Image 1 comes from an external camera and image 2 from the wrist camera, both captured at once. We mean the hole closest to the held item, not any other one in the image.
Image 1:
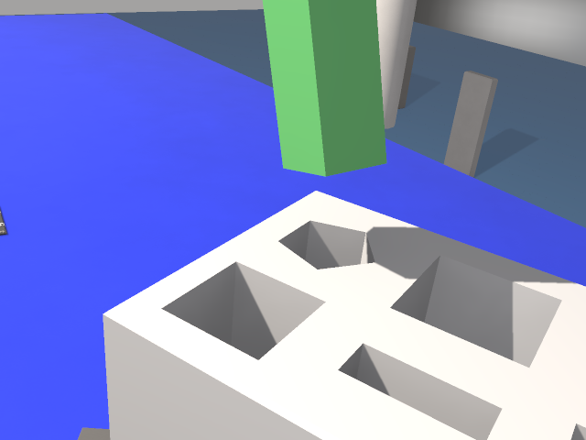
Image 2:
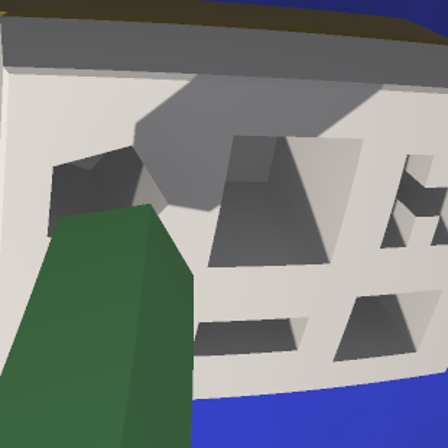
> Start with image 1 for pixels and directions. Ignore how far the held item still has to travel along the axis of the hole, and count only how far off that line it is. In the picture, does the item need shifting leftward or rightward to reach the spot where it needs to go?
It needs shifting rightward.
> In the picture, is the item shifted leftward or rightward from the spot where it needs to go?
It's shifted leftward.
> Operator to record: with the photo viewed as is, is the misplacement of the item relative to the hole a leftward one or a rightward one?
Leftward
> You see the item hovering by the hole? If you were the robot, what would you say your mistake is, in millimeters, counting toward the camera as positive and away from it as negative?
-1 mm
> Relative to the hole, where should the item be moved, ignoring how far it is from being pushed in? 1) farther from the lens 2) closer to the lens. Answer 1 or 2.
2
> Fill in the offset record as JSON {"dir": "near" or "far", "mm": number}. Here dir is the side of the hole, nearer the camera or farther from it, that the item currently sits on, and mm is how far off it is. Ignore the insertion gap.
{"dir": "far", "mm": 1}
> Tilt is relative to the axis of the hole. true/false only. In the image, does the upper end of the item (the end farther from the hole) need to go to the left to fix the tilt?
false
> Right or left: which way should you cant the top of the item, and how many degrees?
Right, 13 degrees
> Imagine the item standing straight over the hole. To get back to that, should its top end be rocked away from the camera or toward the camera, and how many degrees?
Toward the camera, 7 degrees.
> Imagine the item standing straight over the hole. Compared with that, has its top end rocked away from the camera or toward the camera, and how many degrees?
Away from the camera, 7 degrees.
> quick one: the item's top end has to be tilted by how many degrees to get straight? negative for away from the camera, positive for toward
+7°
